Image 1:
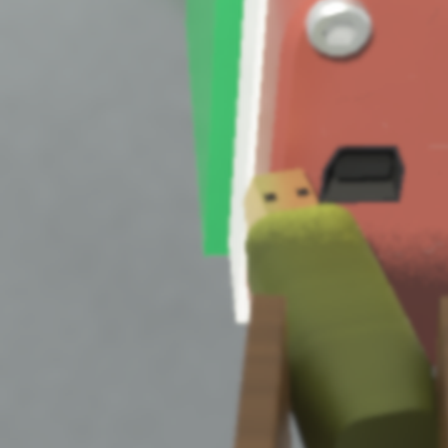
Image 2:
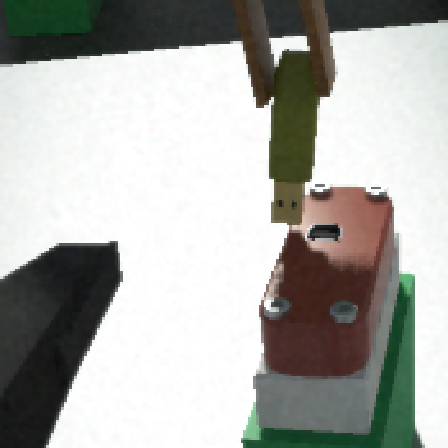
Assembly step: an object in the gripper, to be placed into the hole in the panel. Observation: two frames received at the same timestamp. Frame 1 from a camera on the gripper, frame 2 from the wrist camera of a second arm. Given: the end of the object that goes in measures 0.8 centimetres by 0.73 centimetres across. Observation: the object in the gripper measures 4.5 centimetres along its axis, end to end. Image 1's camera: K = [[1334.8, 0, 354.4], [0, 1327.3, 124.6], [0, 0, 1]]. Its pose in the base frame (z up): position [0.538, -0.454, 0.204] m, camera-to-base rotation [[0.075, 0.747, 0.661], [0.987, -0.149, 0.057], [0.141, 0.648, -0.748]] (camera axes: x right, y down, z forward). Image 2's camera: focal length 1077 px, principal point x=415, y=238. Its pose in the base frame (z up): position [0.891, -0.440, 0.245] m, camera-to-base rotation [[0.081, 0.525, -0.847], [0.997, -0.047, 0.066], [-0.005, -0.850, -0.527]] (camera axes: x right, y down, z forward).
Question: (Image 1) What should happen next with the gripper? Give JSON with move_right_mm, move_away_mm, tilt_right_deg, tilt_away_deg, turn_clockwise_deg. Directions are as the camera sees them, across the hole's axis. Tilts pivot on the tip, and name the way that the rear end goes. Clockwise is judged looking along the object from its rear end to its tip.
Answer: {"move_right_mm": 9.9, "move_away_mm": 1.5, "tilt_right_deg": -8, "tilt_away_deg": 14, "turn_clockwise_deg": 5}
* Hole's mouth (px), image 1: x=363, y=174
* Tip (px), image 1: x=278, y=200
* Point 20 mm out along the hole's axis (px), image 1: x=391, y=305
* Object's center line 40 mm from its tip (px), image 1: x=371, y=417
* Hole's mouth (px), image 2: x=324, y=231
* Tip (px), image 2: x=286, y=221
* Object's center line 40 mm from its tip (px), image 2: x=298, y=72
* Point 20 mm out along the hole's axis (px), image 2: x=321, y=165
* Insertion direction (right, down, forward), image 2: [0.01, 0.85, 0.53]
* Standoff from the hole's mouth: 3.2 mm
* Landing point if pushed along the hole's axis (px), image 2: x=287, y=231
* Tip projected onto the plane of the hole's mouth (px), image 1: x=275, y=180
